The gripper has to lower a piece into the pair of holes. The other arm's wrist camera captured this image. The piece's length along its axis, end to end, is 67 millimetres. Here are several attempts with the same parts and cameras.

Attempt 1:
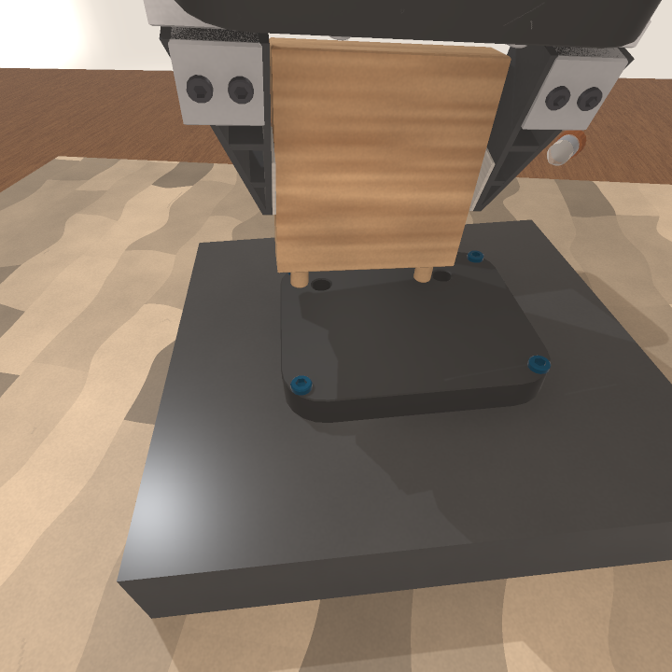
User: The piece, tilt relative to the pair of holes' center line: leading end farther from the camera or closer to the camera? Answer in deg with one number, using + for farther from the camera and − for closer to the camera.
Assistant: -1

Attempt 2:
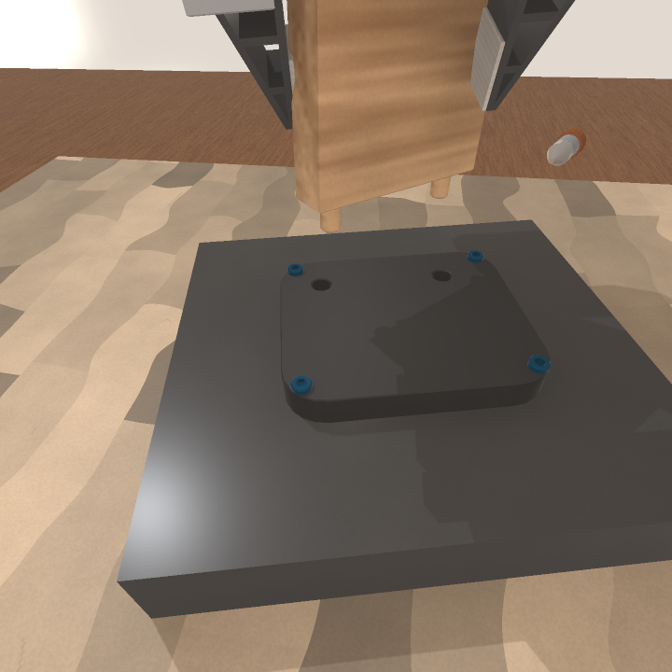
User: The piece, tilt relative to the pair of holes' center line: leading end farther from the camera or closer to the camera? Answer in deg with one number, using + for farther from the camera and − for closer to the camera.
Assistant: -3

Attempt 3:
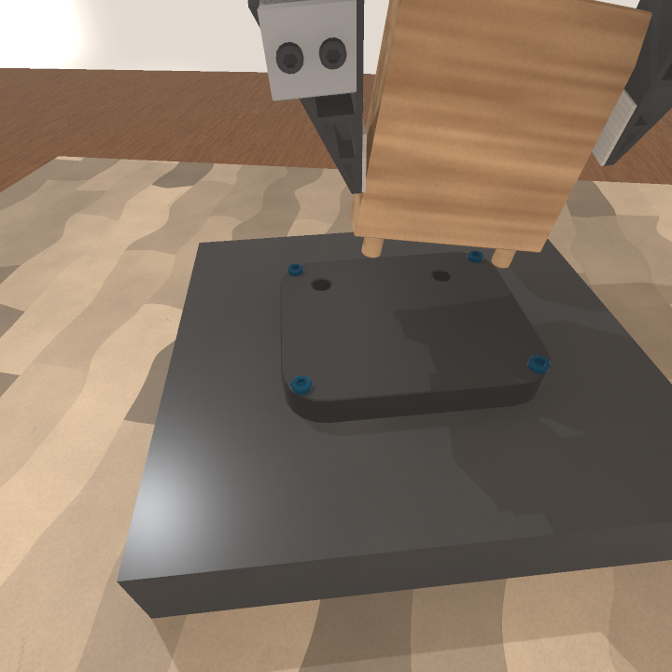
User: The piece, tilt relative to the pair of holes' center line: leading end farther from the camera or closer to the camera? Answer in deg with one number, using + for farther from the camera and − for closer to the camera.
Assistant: -3

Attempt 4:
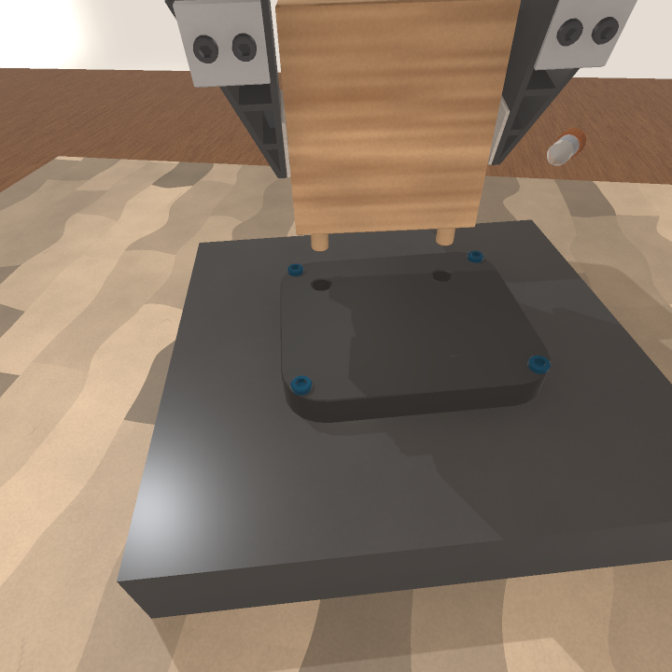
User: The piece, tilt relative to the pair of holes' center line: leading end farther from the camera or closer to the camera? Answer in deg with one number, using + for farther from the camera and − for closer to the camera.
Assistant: 0

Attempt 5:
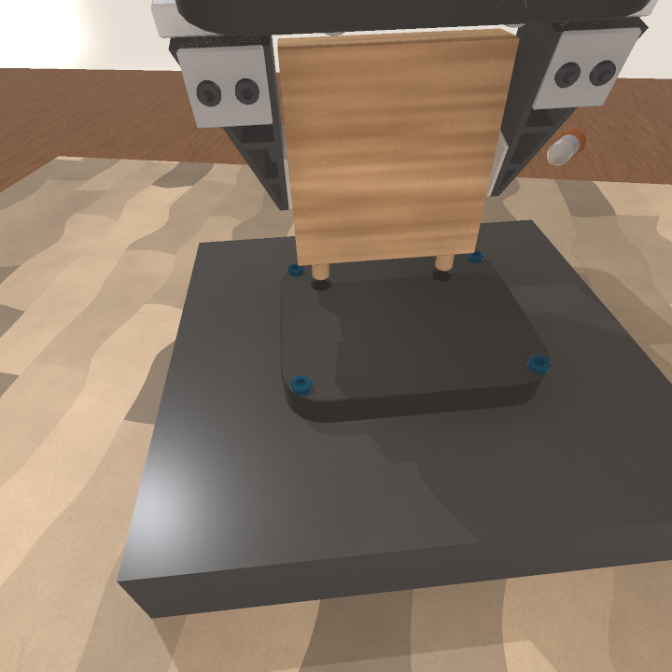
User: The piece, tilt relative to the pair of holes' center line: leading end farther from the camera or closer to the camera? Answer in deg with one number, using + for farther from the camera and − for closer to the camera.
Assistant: 0

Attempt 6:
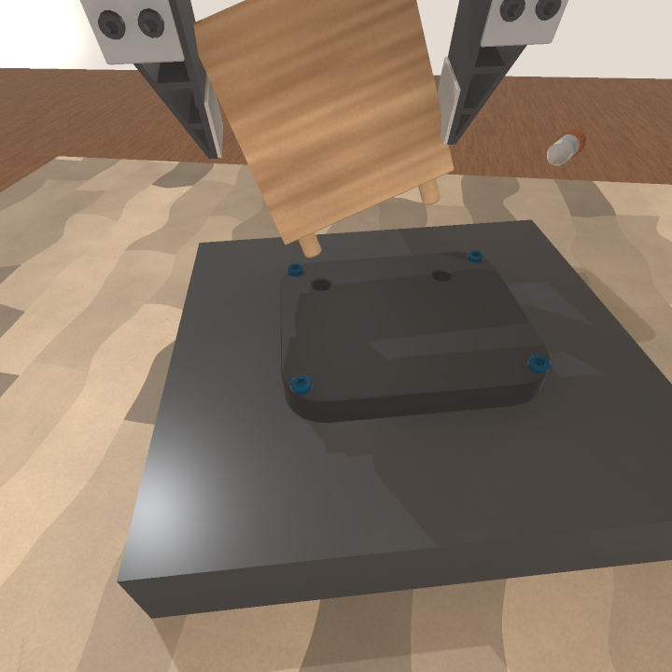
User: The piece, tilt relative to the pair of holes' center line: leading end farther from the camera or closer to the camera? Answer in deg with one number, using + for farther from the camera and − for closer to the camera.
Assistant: -8

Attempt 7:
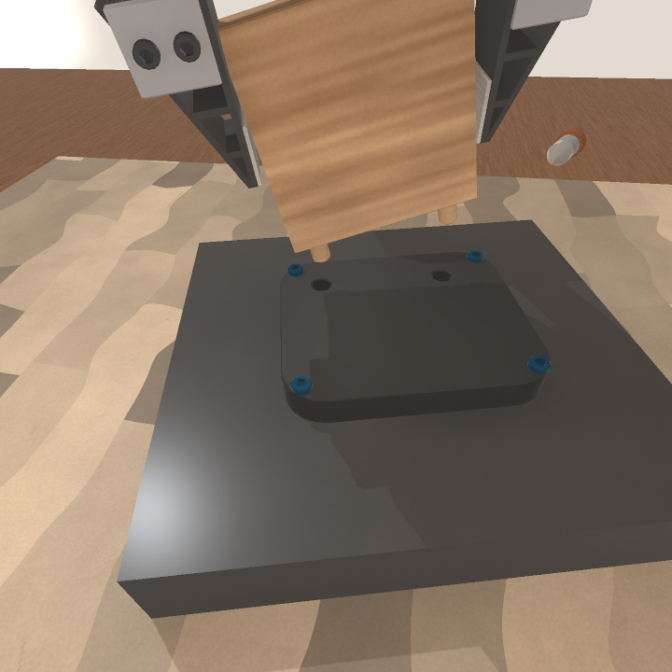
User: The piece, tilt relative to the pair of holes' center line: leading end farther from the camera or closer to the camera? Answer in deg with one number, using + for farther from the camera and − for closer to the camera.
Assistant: 5

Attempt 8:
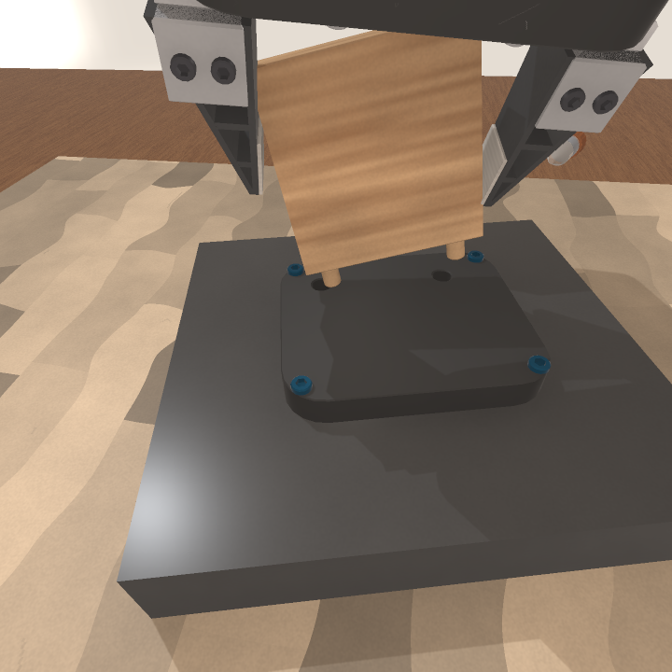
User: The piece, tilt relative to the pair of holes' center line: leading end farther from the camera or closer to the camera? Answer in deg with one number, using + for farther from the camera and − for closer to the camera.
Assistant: -2
